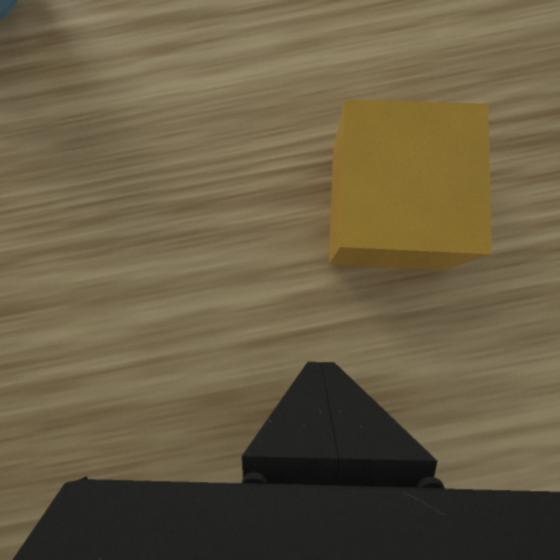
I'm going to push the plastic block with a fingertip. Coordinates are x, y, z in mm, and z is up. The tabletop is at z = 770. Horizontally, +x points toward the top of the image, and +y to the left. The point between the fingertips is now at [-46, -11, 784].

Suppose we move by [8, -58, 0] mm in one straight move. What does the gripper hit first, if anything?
Nothing

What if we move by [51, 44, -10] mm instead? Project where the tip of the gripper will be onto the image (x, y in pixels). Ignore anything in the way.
[204, 240]
